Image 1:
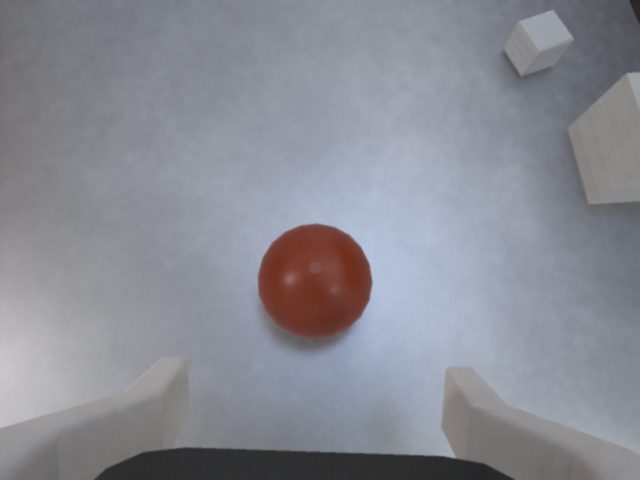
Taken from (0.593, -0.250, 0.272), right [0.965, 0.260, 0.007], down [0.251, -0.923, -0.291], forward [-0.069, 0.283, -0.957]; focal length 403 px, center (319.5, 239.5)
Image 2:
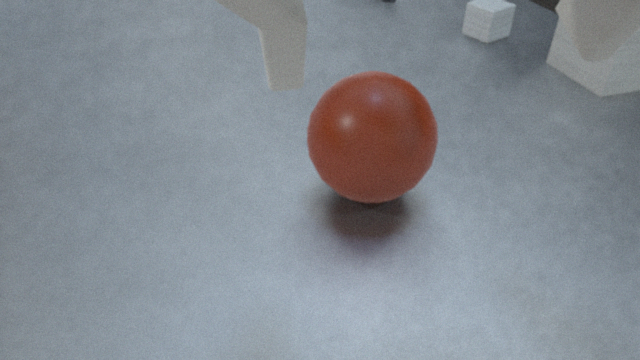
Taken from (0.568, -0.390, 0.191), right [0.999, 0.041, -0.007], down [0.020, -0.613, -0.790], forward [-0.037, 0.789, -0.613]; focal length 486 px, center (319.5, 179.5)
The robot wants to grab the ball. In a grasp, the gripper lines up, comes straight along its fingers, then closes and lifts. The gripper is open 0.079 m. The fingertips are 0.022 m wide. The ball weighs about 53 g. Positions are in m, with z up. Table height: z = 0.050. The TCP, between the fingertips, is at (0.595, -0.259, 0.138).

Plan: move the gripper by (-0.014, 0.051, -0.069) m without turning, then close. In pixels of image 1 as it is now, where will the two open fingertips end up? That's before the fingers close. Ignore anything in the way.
(238, 272) and (393, 277)

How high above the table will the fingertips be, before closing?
0.019 m

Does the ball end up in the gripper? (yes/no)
yes

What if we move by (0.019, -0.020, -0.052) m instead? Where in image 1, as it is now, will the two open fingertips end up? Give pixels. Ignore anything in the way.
(253, 445) and (442, 452)

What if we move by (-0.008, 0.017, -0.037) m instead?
(212, 337) and (404, 343)

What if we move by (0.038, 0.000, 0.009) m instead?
(305, 430) and (586, 440)

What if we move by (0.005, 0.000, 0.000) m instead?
(203, 395) and (458, 403)

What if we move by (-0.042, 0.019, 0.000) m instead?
(87, 297) and (326, 305)

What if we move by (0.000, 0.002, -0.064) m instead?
(232, 378) and (402, 383)

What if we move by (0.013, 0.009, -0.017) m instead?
(246, 372) and (468, 380)

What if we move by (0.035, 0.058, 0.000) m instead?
(343, 245) and (572, 253)
